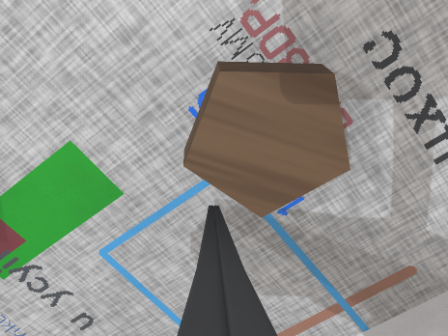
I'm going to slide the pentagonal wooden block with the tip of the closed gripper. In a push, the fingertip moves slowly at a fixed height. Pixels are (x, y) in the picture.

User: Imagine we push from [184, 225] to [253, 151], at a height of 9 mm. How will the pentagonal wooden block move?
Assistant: It slides along with almost no turn.
